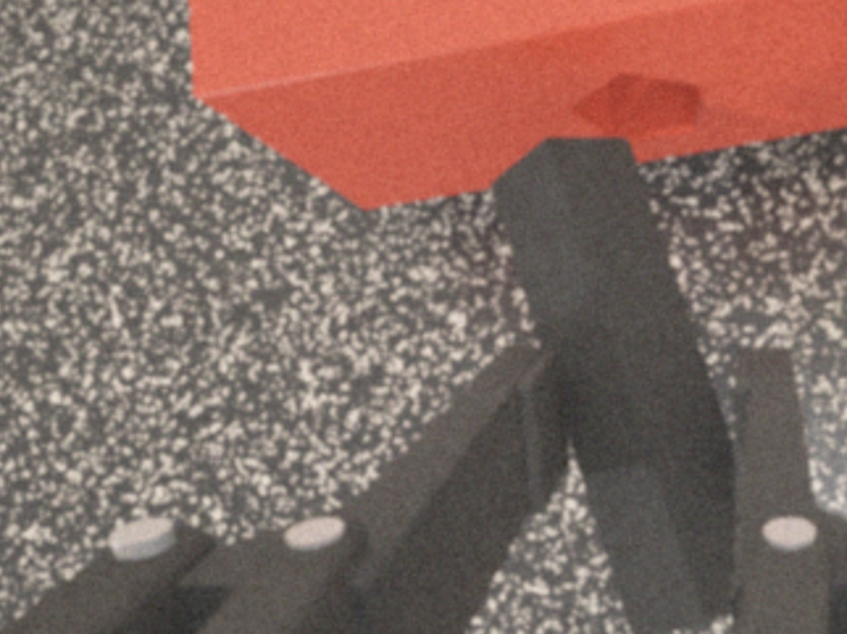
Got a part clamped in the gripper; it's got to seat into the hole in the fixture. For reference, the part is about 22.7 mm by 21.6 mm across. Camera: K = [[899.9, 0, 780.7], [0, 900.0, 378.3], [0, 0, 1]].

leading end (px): (563, 166)
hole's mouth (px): (641, 111)
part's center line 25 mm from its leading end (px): (611, 310)
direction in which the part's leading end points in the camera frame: [-0.33, -0.93, 0.16]
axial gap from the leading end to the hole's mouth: 11.6 mm
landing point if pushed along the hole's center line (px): (555, 99)
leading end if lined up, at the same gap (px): (649, 174)

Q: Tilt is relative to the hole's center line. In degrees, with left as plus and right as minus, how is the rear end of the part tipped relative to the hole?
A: -11°

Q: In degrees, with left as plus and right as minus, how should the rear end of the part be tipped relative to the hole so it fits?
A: +11°

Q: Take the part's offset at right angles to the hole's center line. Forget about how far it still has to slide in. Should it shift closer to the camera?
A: No

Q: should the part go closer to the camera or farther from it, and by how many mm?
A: farther from the camera, 6.1 mm

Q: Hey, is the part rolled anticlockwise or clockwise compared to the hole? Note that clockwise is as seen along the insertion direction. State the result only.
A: clockwise

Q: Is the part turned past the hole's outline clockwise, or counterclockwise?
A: clockwise

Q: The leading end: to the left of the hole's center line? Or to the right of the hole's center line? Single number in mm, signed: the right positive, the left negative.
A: -13.6
